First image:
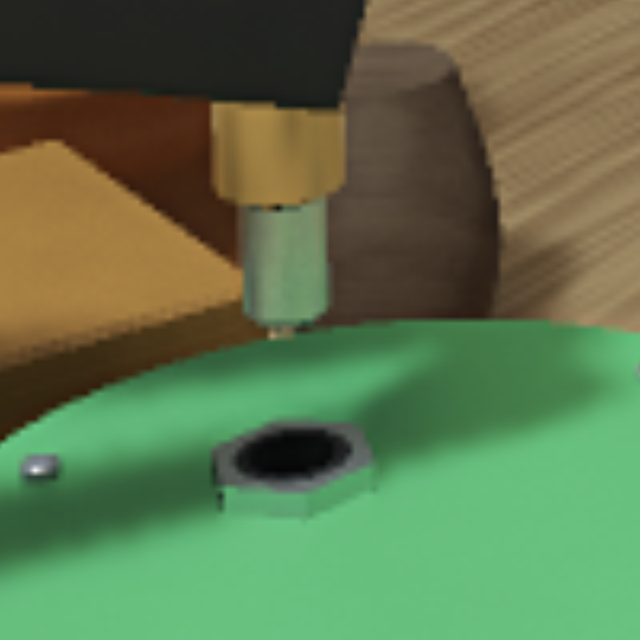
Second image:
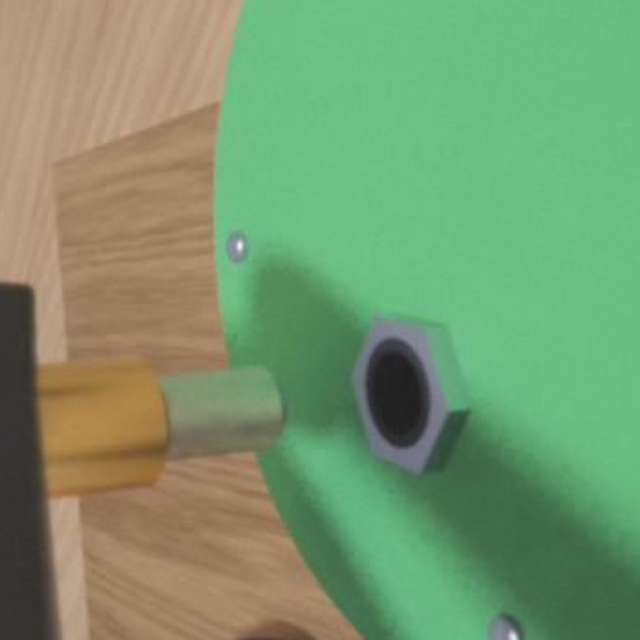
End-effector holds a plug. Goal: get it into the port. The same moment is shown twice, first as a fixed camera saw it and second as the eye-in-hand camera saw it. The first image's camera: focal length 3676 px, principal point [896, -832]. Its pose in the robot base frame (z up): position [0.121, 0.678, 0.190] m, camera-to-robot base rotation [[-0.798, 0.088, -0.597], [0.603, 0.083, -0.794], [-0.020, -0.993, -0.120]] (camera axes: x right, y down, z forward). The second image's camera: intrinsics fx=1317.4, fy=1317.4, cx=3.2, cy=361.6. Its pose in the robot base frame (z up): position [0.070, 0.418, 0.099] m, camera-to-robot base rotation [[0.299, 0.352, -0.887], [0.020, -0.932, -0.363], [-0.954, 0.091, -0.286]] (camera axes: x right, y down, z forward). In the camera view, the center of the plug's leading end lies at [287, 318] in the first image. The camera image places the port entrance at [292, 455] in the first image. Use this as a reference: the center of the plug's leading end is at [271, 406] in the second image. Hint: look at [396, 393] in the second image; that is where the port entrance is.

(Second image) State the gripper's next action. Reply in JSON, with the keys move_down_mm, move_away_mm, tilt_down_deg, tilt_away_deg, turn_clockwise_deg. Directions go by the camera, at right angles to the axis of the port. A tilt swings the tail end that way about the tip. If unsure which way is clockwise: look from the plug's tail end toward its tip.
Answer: {"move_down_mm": 0.1, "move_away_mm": 0.1, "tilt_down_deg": 0, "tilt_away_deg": 0, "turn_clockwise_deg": 0}
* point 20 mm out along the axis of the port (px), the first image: [284, 259]
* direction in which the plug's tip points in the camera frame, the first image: [0.02, 0.99, 0.13]
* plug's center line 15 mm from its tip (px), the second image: [129, 422]
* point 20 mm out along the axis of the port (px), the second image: [216, 413]
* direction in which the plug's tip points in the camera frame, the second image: [0.95, -0.09, 0.29]
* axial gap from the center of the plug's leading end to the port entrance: 0.014 m
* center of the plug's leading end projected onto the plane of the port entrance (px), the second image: [396, 392]
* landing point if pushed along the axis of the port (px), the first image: [292, 455]
